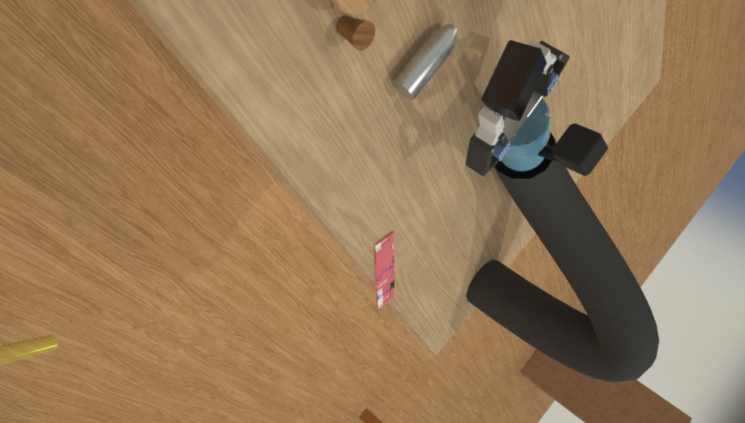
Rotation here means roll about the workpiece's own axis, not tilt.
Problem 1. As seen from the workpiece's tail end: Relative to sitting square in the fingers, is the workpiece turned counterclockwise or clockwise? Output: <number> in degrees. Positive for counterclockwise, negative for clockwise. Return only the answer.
-9
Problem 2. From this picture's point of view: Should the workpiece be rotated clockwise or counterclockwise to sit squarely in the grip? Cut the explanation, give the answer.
Clockwise
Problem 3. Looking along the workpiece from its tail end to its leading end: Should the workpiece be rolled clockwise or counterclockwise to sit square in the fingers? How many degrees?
Counterclockwise, 9°
